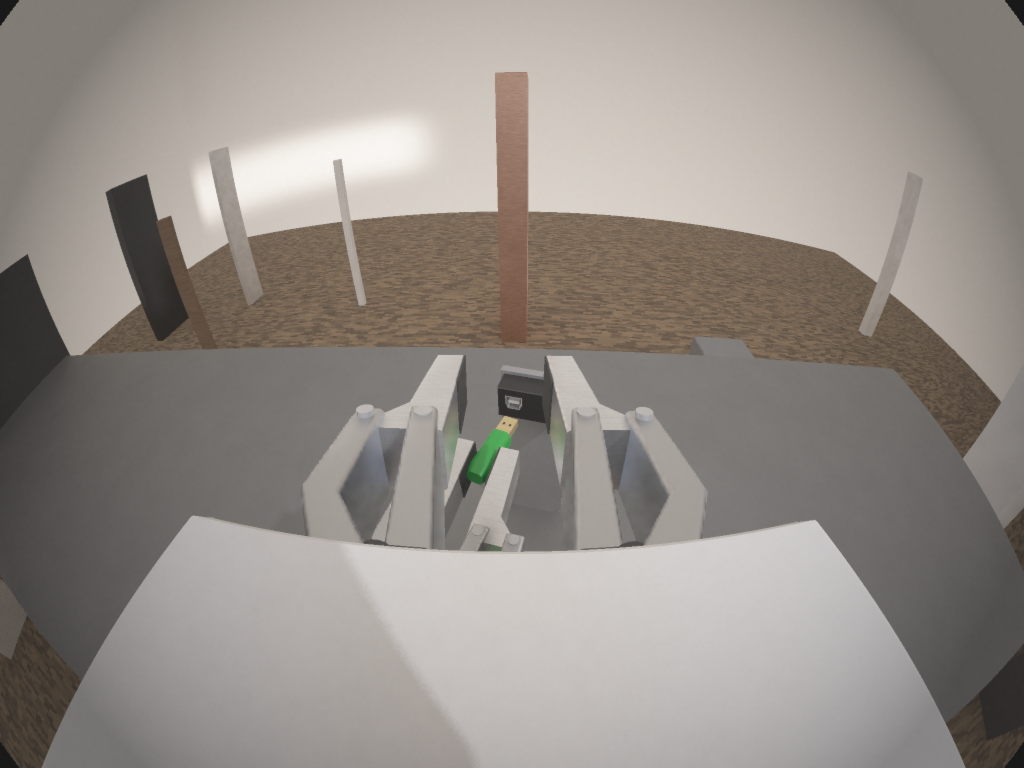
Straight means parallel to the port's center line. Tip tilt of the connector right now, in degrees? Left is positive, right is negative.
-8°
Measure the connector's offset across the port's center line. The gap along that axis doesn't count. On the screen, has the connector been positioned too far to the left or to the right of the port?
It has been positioned too far to the right.
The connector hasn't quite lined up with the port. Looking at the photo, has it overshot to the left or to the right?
It has overshot to the right.
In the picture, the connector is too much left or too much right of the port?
Too much right
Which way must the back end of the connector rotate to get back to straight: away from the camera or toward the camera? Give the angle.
Toward the camera, 3°
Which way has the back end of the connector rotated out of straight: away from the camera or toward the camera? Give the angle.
Away from the camera, 3°
